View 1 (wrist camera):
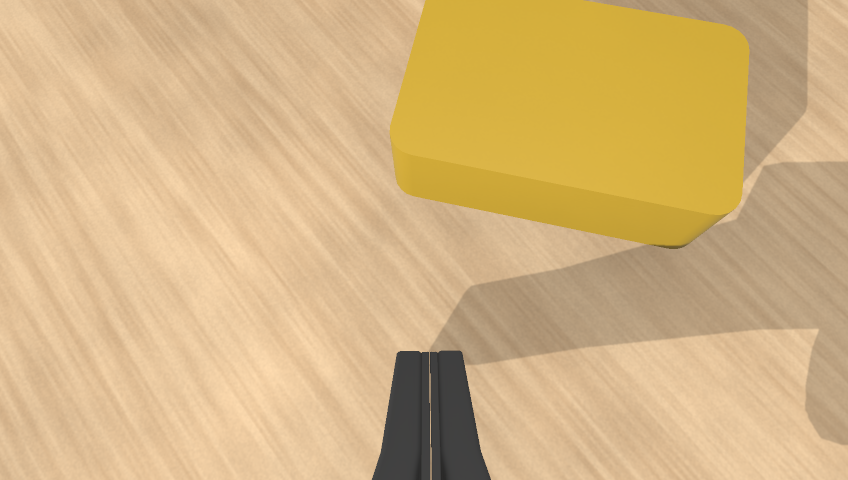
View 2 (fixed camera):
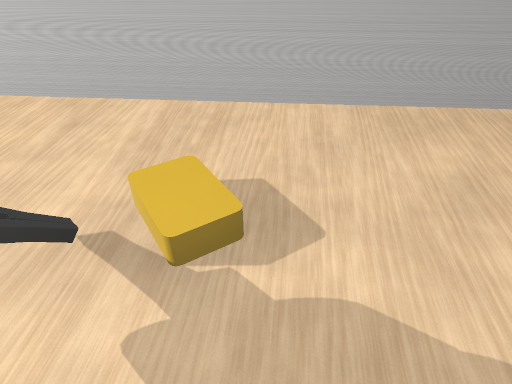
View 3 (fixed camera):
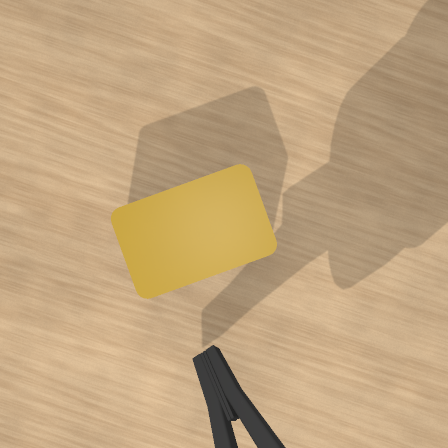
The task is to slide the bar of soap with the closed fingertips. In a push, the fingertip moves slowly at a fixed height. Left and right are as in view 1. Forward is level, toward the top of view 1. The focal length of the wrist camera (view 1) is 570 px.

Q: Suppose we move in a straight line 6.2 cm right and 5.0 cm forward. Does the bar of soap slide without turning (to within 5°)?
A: No

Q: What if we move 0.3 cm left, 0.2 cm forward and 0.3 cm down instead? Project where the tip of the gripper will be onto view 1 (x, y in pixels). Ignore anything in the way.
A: (416, 361)

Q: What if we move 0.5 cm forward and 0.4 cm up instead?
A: (429, 343)

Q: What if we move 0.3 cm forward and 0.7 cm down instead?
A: (428, 357)
